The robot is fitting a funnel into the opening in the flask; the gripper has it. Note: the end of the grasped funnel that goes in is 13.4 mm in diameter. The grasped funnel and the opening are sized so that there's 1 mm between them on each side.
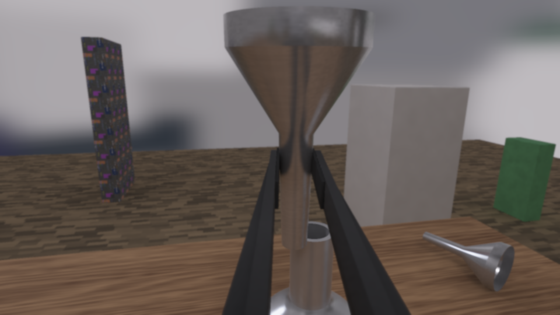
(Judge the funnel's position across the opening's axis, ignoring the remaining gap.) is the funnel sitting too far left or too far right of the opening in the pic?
too far left
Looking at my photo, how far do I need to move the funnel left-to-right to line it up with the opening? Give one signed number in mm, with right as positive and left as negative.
+8 mm
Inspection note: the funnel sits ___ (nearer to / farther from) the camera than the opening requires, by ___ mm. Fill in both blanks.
Nearer to, 12 mm
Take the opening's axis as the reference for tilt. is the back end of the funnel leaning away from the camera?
no
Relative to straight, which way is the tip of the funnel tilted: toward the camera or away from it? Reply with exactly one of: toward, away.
away
